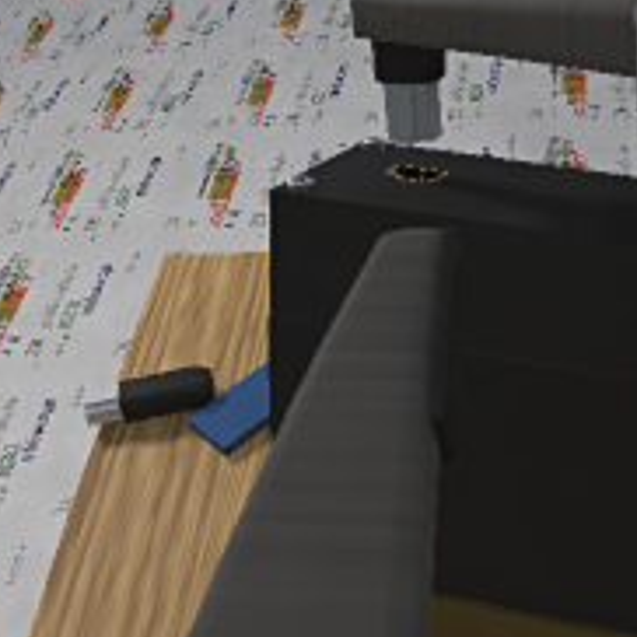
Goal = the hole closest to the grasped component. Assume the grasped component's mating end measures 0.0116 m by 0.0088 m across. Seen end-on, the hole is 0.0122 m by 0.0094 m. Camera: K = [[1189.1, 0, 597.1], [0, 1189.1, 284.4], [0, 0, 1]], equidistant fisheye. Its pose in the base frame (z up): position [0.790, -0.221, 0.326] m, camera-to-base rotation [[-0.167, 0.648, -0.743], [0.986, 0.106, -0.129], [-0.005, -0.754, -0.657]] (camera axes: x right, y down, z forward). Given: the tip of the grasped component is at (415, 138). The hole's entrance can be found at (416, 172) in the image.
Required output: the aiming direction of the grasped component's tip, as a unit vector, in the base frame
[0.29, 0.07, -0.95]
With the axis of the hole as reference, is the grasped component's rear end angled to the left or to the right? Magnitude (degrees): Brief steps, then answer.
Tip at (415, 138)
20 mm back along its center line: (409, 58)
If it were straight, that would be at (419, 57)
The difference has a component of 10.0 px to the left
At about 4.18 px/mm, that's 10.0 / 4.18 = 2.4 mm
Its rear end leans asin(2.4 / 20) = 7° that way, so its tip points to the right
So: 7° left
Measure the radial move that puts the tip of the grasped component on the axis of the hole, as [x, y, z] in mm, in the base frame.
[-0.1, 0.7, 0.0]
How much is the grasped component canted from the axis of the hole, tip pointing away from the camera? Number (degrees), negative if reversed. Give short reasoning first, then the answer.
If it were straight, the grasped component would be seen about 76° from end-on
It's seen about 74° from end-on
Its rear end leans 76 - 74 = 2° nearer to the camera, so its tip points further from the camera
So: 2
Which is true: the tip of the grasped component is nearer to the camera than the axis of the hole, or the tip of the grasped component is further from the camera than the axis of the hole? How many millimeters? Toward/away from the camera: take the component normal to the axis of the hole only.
Hard to tell from this view: somewhere between 9.0 mm nearer and 5.0 mm further. A closer look or another angle would help.
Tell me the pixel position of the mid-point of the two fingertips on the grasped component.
(375, 4)
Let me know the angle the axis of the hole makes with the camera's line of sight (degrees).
75
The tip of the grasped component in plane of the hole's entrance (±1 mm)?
no
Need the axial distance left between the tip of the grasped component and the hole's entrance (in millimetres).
8.7
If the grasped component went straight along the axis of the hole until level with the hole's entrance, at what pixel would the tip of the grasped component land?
(414, 172)
